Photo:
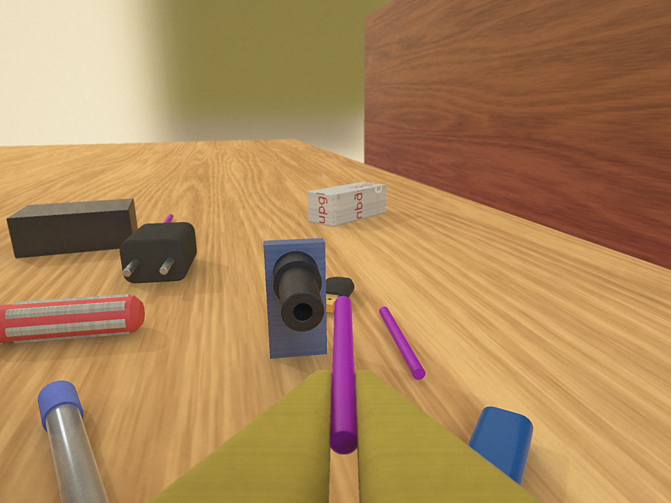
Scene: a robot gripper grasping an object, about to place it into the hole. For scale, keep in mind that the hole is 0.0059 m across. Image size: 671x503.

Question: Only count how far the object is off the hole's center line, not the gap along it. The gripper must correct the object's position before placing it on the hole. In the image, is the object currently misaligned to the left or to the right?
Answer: To the right
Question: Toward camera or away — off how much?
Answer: 4 mm toward the camera.
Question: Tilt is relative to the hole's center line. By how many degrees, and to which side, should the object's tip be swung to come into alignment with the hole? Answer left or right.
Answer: 9 degrees, left
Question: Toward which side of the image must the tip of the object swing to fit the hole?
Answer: Left
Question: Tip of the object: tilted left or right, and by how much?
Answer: Right by 9°
